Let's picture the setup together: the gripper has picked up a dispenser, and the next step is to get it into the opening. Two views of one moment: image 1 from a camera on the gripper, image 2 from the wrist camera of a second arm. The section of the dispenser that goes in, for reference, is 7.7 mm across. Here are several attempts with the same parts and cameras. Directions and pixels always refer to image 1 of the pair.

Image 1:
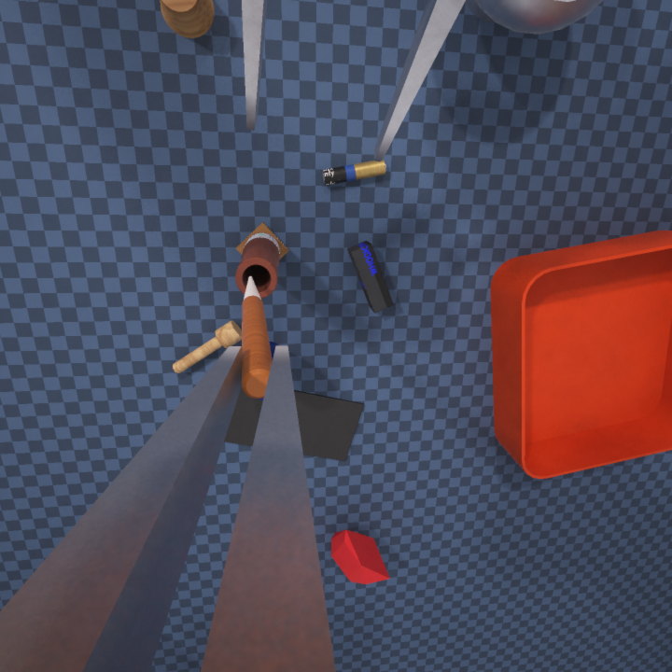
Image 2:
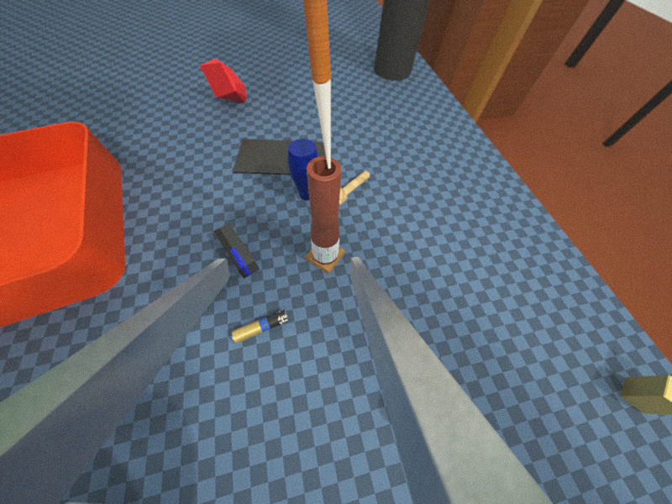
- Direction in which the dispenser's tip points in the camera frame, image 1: [-0.20, -0.35, 0.92]

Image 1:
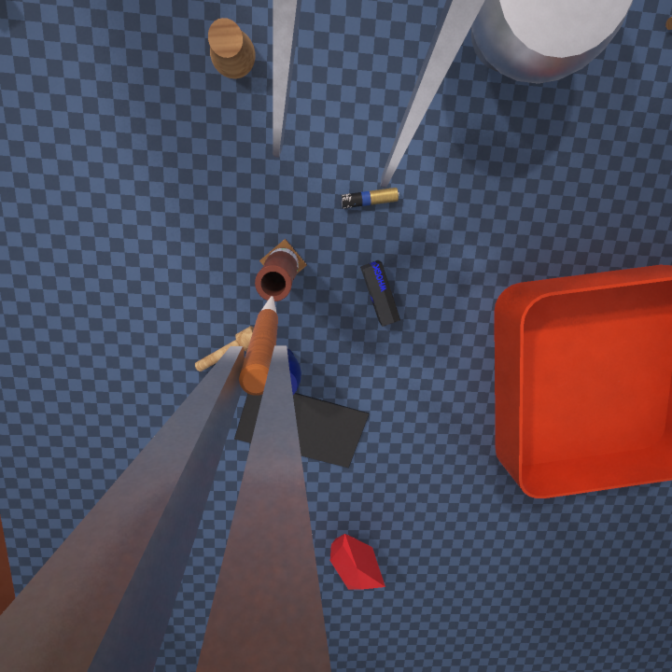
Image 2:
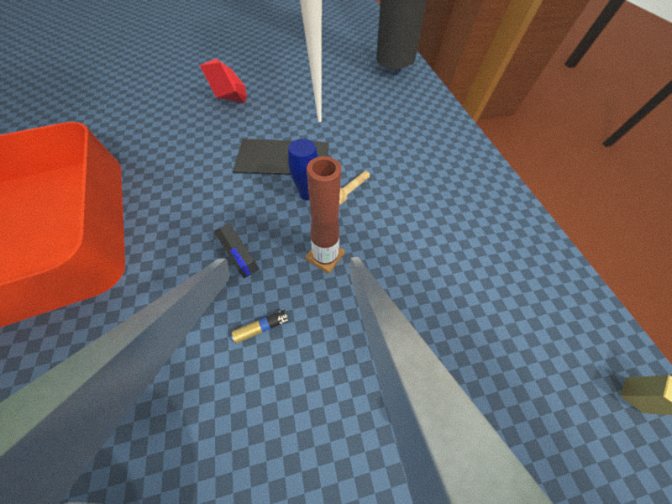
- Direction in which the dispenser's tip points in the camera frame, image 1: [-0.11, -0.26, 0.96]

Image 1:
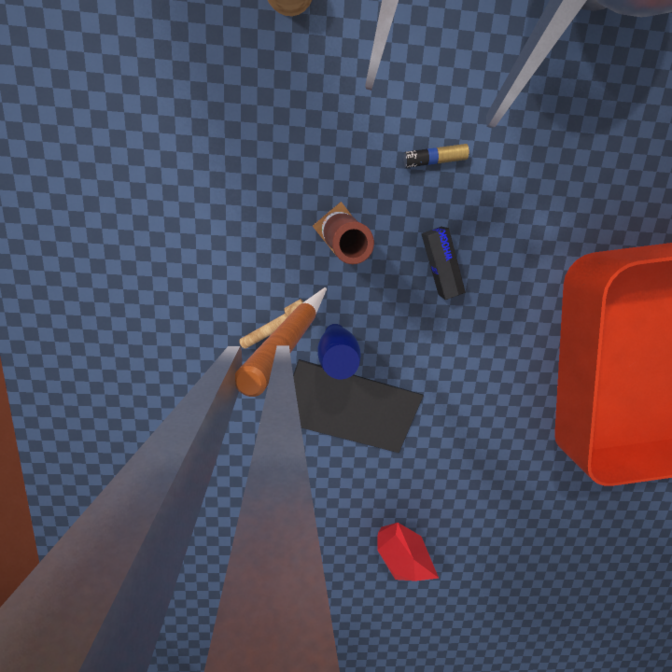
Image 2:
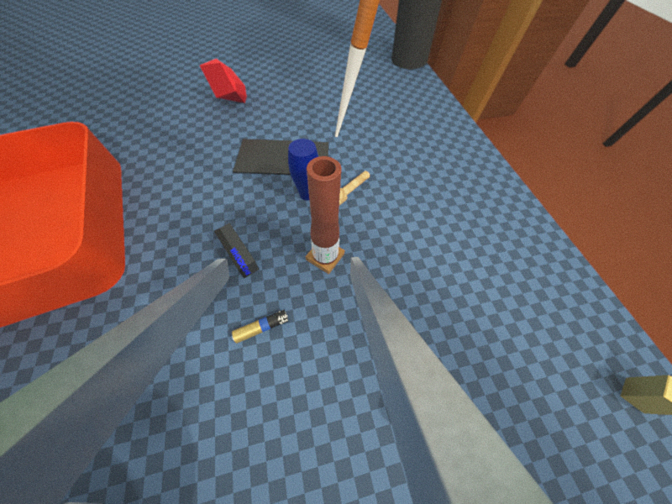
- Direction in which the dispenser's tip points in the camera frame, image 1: [0.13, -0.30, 0.95]

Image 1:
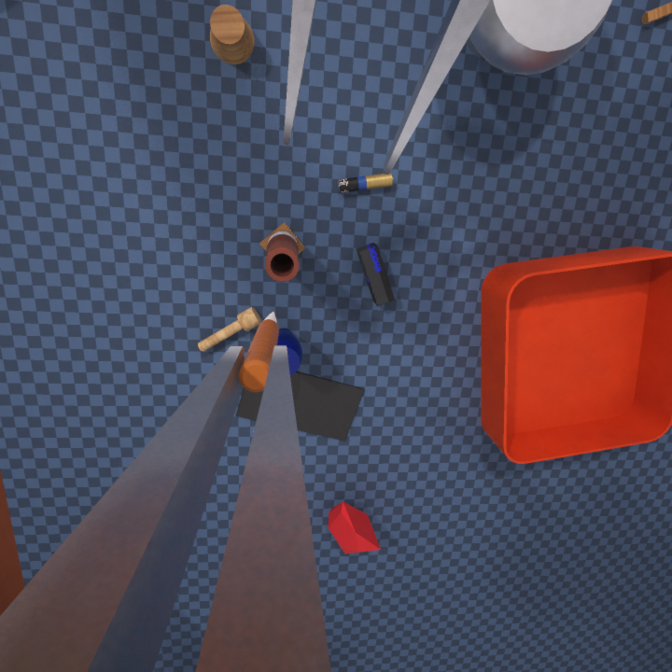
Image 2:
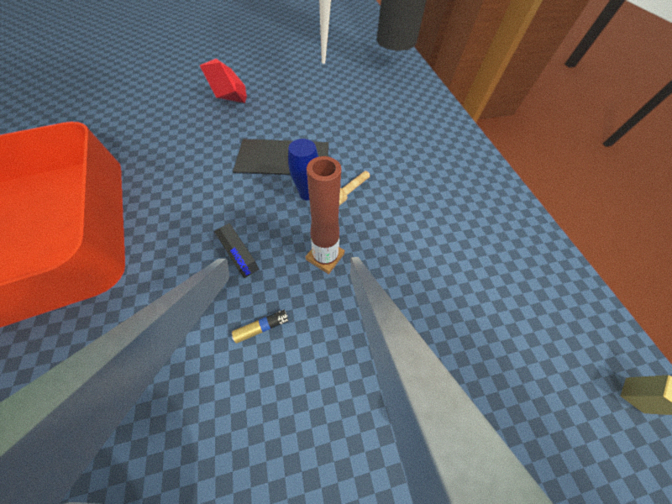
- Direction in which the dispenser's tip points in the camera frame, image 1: [-0.11, -0.18, 0.98]
